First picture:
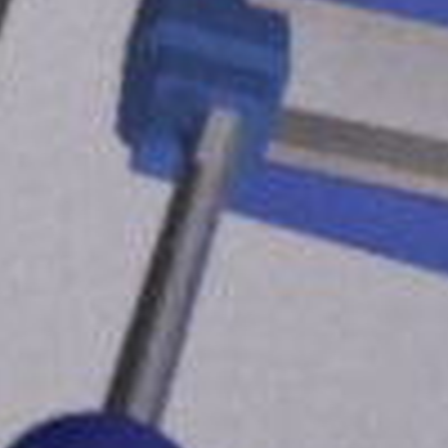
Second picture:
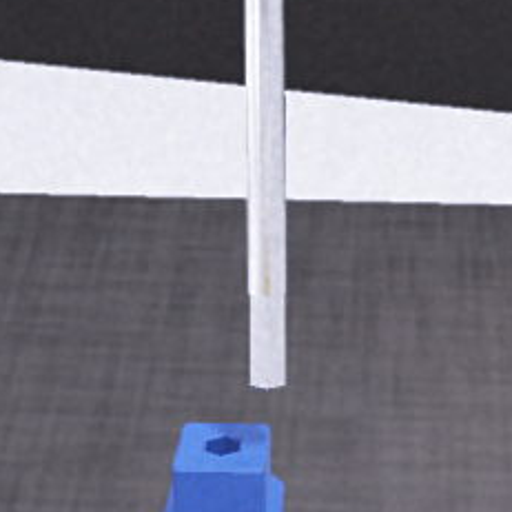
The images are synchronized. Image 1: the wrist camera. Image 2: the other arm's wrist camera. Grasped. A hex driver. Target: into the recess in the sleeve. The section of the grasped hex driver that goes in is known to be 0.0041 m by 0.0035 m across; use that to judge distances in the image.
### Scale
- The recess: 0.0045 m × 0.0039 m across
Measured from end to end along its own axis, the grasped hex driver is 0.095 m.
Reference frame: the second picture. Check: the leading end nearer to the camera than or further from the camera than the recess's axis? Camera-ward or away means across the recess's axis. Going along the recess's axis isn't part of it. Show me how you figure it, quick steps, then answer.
The second picture: leading end at (268, 384), recess at (222, 444)
The first picture: leading end at (219, 127), recess at (200, 139)
Let g be the gap along the axis, d the offset away from the second picture's camera, and s the offset to the right in the second picture
s ≈ 4.9 mm
In the second picture it looks 5.9 mm out along the axis: 0.88 g + 0.47 d - 0.01 s = 5.9
In the first picture it looks 1.5 mm across the axis (right is positive): -0.99 d + 0.15 s = 1.5
Solving: g = 7.2 mm, d = -0.8 mm
=> Nearer
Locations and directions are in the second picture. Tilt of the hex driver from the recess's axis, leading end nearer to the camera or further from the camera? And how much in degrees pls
Nearer, 7°
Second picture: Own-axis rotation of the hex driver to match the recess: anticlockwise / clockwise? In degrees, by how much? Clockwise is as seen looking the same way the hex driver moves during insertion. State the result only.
Clockwise, 1°
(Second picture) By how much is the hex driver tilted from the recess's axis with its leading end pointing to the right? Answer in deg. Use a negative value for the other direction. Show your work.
Leading end at (268, 384)
30 mm back along its center line: (265, 101)
If it were straight, that would be at (265, 107)
The difference has a component of 1.1 px to the right
At about 9.84 px/mm, that's 1.1 / 9.84 = 0.1 mm
Its rear end leans asin(0.1 / 30) = 0° that way
=> 0
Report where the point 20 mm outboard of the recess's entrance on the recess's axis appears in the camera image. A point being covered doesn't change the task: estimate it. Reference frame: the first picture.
(195, 262)
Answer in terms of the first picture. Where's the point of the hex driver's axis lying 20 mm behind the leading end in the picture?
(183, 247)
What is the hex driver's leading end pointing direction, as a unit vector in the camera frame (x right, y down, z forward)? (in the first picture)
[0.11, -0.25, 0.96]
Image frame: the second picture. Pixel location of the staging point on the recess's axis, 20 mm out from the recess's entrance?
(219, 267)
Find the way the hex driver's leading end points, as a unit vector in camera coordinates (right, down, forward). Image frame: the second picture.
[0.01, 1.00, 0.09]
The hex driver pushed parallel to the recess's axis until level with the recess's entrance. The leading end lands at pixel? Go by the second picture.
(268, 446)
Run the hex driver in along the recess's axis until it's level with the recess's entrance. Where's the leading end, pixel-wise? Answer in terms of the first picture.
(221, 88)
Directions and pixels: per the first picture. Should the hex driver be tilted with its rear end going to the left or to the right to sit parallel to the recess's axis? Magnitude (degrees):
Right, 7°
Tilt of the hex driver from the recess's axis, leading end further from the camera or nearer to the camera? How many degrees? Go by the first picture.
Further, 1°
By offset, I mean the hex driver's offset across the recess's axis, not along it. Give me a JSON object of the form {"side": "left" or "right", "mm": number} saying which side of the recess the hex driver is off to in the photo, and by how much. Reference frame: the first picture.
{"side": "right", "mm": 1.5}
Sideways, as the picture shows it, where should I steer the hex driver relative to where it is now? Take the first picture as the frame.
Further left
